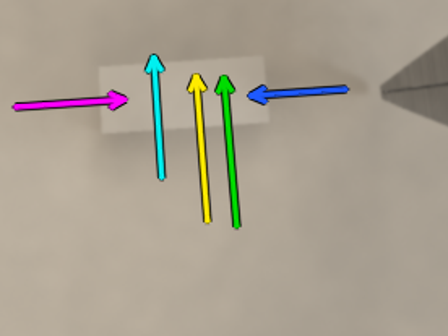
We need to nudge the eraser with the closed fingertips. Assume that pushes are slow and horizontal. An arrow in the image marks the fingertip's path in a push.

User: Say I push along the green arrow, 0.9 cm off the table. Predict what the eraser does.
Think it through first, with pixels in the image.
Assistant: The push goes from [236, 226] to [223, 78].
In the image, it goes mostly up.
The center of mass is at [182, 95].
The push's line passes right of the center of mass.
Pushing up, right of the center of mass, turns it counterclockwise.
Answer: It slides, and turns counterclockwise by about 30° (seen from above).
